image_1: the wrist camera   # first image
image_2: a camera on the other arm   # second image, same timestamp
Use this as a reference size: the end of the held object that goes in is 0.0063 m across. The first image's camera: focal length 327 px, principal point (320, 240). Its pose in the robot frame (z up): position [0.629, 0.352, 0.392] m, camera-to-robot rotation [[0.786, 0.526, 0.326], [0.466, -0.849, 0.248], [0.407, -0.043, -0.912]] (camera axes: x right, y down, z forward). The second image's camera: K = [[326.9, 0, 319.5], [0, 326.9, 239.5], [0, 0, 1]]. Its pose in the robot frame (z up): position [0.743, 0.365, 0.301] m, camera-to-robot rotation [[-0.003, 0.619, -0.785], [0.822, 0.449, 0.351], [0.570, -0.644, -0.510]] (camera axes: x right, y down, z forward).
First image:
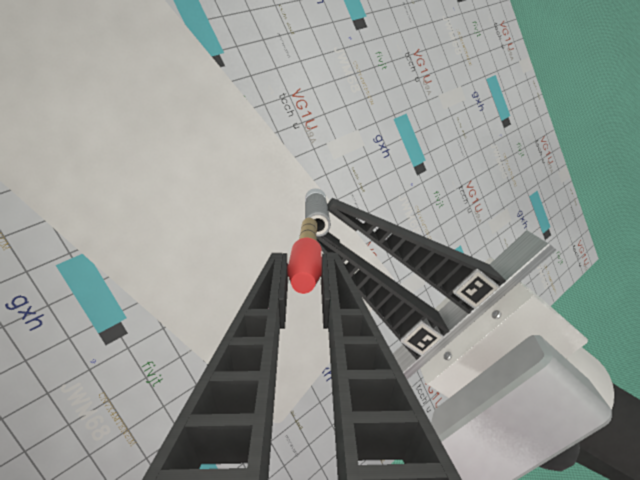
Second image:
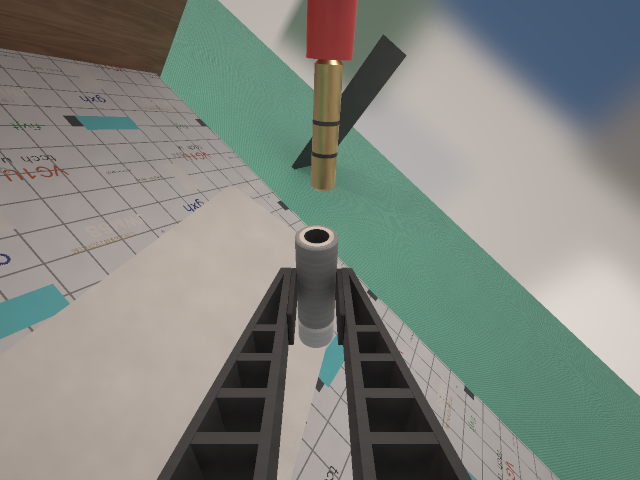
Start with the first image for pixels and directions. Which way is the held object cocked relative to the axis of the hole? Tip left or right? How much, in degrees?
right, 2°

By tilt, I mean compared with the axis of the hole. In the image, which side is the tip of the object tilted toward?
Right

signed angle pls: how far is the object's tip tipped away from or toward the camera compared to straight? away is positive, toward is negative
+4°

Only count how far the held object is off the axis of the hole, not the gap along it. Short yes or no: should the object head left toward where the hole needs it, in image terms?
No

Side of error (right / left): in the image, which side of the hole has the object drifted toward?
Left

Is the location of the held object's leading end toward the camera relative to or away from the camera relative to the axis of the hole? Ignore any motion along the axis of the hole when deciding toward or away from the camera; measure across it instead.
toward
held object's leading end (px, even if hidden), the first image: (309, 224)
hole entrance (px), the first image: (317, 225)
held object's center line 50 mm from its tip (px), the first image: (303, 279)
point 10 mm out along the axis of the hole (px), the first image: (318, 233)
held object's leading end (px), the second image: (322, 188)
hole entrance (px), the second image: (316, 236)
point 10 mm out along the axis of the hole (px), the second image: (316, 203)
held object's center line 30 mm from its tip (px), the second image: (329, 58)
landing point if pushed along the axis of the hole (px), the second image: (322, 223)
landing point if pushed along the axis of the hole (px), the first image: (309, 214)

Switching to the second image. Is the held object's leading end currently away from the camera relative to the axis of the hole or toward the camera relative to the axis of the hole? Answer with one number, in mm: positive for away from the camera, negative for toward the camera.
6.1

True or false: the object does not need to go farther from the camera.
True
